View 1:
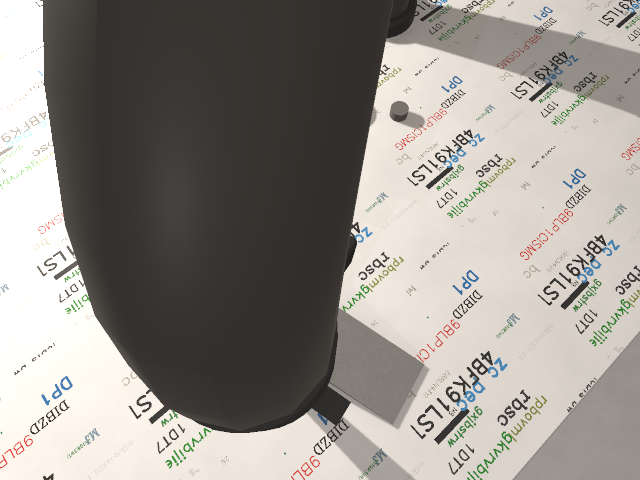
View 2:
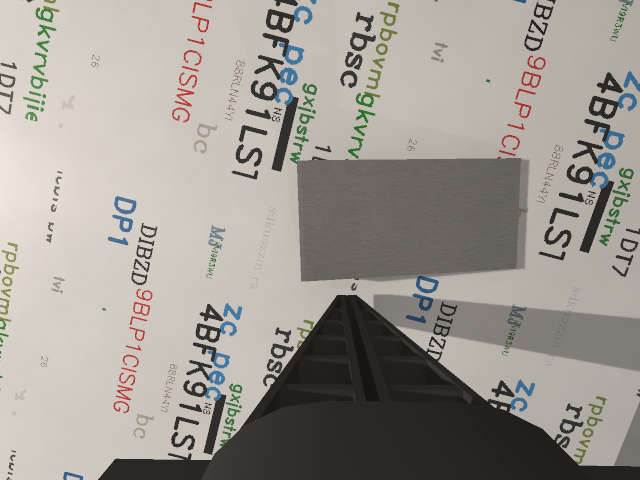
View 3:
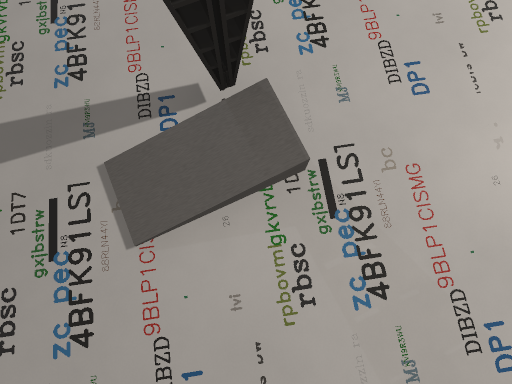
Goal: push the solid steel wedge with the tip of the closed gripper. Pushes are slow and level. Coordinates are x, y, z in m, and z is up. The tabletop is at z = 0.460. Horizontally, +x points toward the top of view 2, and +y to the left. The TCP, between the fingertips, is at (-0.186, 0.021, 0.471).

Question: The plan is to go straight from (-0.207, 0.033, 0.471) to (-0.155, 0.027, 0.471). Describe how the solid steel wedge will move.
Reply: It slides, and turns clockwise by about 15° (seen from above).
